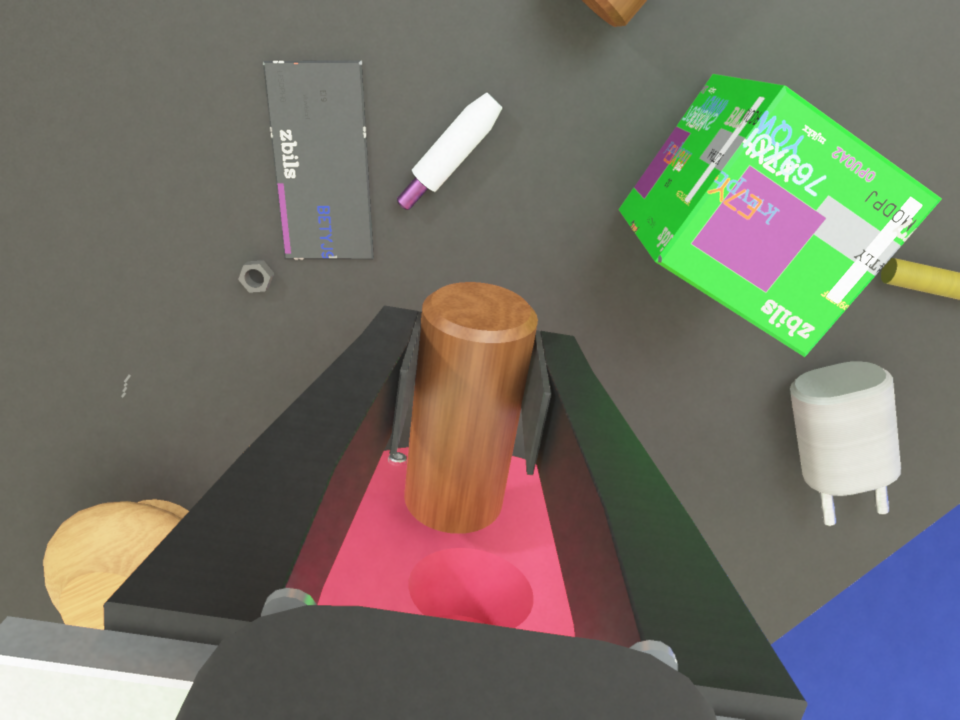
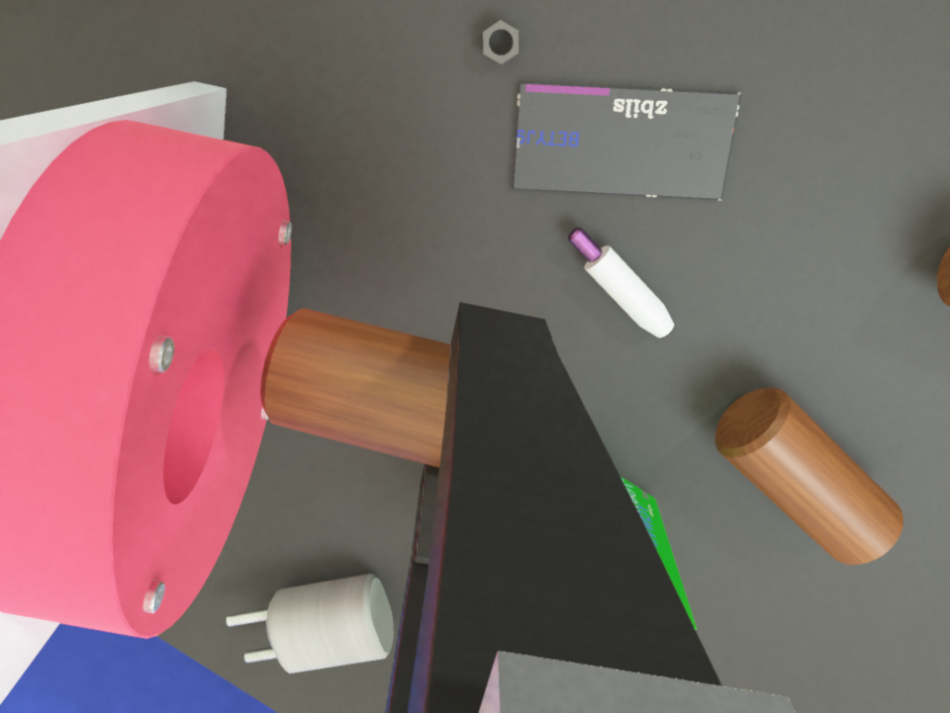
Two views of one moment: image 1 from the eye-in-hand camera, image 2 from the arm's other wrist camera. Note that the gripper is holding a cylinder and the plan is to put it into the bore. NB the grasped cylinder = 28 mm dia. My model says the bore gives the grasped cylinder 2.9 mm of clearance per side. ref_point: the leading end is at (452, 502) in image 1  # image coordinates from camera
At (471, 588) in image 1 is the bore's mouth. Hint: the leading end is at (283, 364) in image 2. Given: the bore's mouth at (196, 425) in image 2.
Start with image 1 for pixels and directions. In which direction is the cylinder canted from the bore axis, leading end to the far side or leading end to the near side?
far side
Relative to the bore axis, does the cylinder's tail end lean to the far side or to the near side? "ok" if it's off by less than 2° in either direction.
near side
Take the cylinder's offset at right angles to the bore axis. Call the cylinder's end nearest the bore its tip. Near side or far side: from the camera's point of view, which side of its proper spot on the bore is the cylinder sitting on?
Far side
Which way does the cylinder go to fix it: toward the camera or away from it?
Toward the camera, 19.5 mm.
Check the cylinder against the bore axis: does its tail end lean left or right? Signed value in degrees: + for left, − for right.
1
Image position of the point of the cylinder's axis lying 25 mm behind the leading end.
(462, 433)
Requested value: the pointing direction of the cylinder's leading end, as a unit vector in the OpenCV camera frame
[-0.13, 0.84, 0.53]
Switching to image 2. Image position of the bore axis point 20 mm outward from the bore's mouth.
(289, 443)
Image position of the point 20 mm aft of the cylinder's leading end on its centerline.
(364, 384)
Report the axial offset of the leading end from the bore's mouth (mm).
12.5
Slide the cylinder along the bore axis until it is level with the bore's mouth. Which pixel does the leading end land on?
(230, 353)
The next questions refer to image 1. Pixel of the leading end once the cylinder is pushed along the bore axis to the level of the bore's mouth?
(446, 538)
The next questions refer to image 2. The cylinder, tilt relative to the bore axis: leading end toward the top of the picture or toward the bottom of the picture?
up
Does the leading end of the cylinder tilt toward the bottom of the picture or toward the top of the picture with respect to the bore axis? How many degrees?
3° up
